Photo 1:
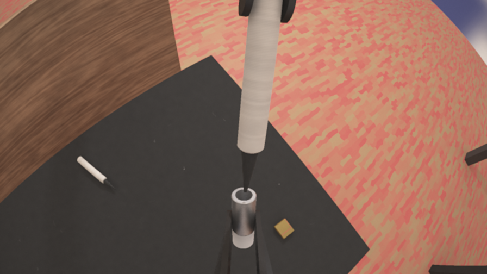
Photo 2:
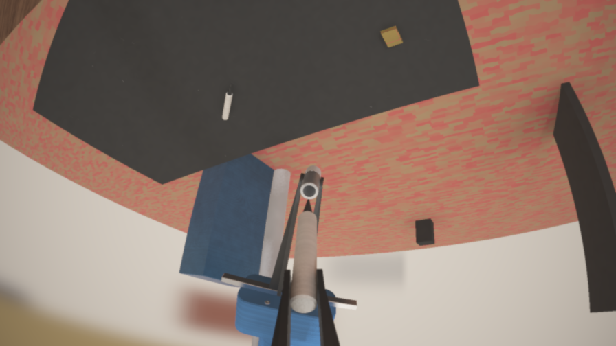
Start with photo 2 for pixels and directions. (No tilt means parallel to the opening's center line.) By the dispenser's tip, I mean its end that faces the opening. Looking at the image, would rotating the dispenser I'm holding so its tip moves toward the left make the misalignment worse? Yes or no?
Yes
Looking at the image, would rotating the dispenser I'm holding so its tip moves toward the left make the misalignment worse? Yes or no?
Yes
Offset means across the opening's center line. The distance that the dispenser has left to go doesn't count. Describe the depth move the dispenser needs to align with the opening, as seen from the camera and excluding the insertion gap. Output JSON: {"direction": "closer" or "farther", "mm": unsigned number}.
{"direction": "closer", "mm": 4}
